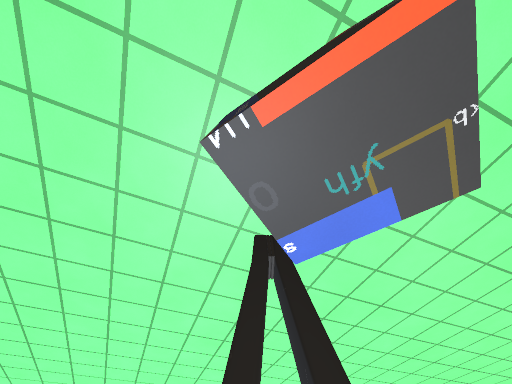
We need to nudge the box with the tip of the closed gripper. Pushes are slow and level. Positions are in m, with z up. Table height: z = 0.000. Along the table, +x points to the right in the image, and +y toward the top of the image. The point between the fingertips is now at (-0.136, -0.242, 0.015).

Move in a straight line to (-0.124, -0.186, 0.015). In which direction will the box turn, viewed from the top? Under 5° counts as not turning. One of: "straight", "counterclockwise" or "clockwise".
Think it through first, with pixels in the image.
The push goes from (268, 246) to (292, 179).
In the image, it goes mostly up.
The center of mass is at (319, 141). Projected to the push's height, it's at (310, 133).
The push's line passes through the center of mass.
Pushing up, through the center of mass, slides it with almost no turn.
Answer: straight
